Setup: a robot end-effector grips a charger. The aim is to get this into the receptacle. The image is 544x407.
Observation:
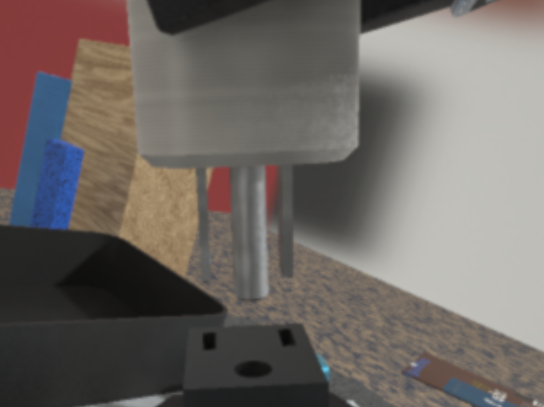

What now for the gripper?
It's lined up and straight, so guide it straight in.
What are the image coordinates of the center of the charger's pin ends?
(248, 284)
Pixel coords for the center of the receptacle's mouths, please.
(250, 352)
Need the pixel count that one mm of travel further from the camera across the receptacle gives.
2.7
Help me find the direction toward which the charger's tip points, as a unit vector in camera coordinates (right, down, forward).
[0.04, 0.98, 0.21]
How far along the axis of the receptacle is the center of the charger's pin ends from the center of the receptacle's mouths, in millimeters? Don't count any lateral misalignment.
10.8 mm
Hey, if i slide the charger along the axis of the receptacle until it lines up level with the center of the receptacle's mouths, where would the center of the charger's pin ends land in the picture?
(250, 351)
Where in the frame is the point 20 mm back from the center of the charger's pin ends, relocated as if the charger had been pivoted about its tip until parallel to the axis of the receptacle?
(244, 150)
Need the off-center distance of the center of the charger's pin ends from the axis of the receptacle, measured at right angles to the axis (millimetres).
0.1
